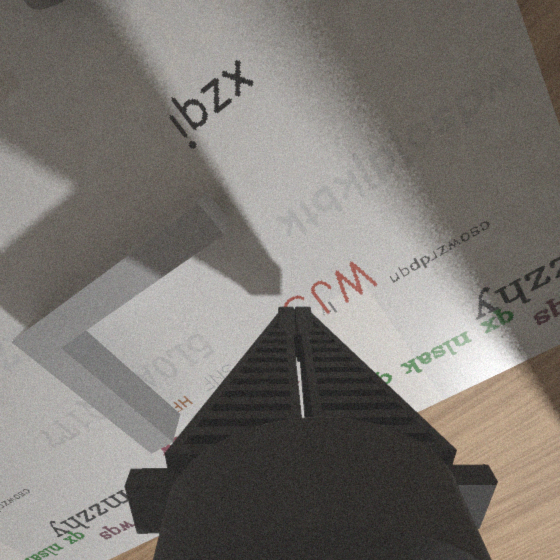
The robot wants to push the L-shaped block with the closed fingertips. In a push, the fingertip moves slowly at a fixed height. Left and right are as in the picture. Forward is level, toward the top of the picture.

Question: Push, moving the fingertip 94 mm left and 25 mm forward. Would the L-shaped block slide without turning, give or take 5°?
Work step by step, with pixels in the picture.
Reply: The push goes from (294, 319) to (79, 273).
In the picture, it goes mostly left.
The center of mass is at (117, 330).
The push's line passes above the center of mass.
Pushing left, above the center of mass, turns it counterclockwise.
Answer: No
